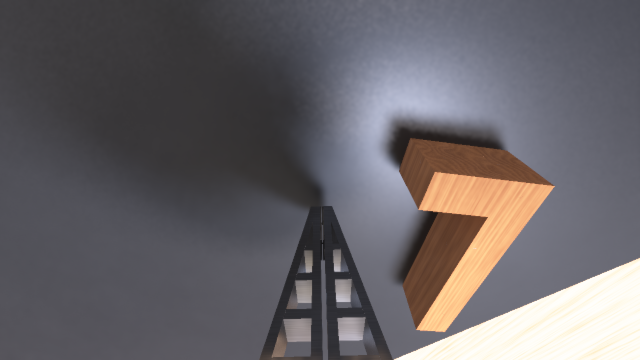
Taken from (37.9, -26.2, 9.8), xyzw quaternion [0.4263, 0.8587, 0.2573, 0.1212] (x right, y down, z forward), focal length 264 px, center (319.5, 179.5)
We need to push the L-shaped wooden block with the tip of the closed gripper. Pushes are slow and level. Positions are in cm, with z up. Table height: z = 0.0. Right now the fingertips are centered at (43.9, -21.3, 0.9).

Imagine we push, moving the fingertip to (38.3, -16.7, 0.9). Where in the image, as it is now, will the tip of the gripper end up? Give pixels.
(493, 185)

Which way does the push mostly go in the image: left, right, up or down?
right

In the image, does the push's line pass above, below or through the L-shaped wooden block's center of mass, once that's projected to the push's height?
Above it

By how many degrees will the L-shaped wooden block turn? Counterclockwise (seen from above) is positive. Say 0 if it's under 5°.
-23

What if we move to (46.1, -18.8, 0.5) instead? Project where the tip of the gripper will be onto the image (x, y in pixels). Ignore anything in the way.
(334, 258)
